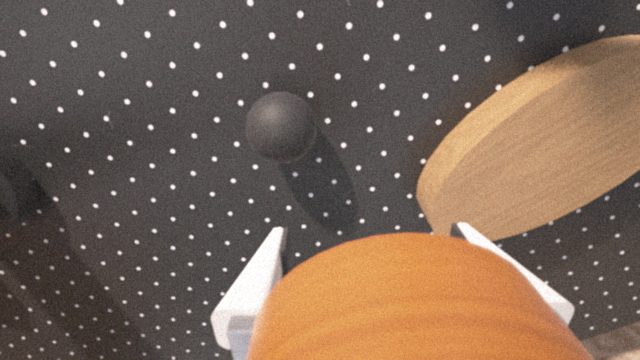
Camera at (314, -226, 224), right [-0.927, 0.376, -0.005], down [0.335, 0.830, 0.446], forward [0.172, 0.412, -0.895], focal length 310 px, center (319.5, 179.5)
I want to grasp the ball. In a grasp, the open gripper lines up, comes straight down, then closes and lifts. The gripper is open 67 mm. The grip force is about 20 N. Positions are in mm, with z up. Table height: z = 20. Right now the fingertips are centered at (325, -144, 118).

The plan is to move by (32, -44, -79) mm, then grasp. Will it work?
Yes.

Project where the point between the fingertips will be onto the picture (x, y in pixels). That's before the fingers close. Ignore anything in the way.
(278, 118)

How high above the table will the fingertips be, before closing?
19 mm

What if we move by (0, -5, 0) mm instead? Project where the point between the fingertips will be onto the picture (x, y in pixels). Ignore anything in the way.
(365, 228)

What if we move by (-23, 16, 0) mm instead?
(432, 248)
